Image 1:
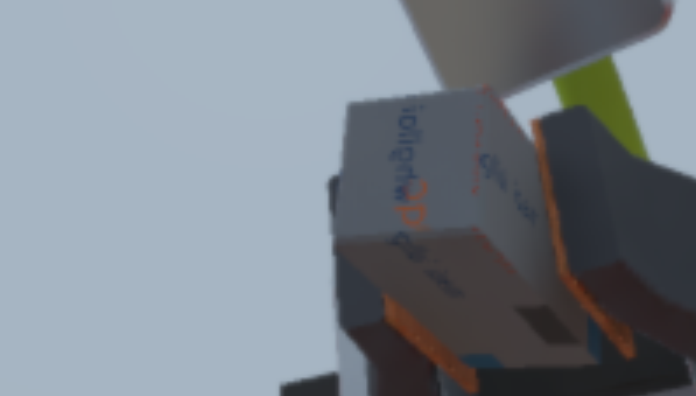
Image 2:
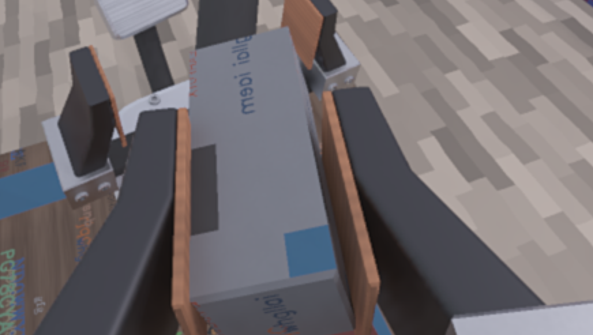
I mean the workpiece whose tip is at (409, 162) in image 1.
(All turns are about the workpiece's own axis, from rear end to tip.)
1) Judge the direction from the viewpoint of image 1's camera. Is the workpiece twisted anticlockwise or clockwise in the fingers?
Clockwise

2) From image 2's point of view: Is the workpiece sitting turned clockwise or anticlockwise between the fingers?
Anticlockwise

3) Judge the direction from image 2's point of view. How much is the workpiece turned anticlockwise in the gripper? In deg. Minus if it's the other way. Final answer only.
11
